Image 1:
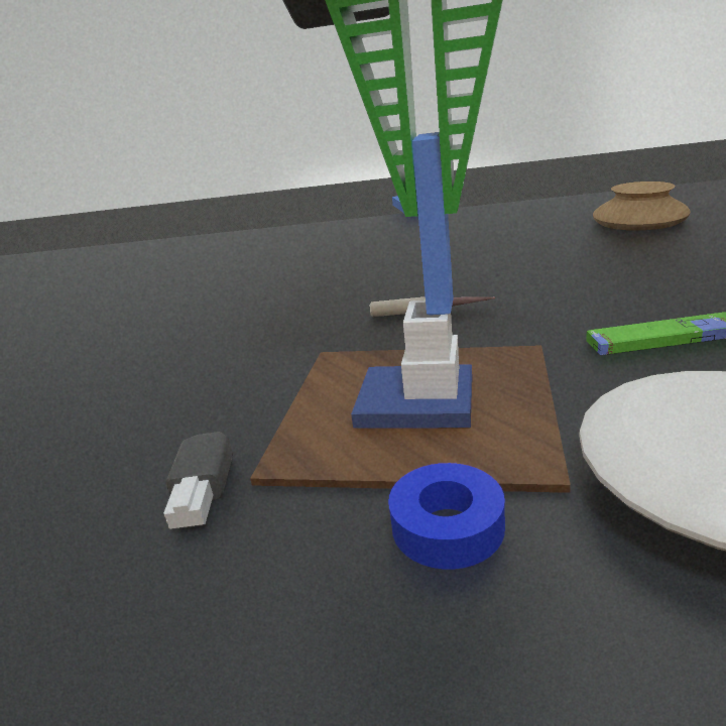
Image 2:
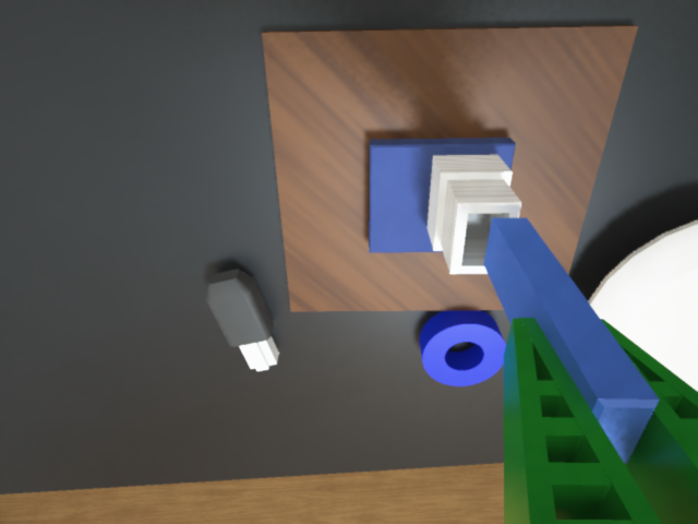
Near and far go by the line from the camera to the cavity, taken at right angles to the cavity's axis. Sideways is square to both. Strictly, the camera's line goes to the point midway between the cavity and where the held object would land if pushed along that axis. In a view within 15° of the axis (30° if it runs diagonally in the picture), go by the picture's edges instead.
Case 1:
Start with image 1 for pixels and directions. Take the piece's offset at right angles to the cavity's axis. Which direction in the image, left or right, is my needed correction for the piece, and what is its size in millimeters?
Left, 5 mm
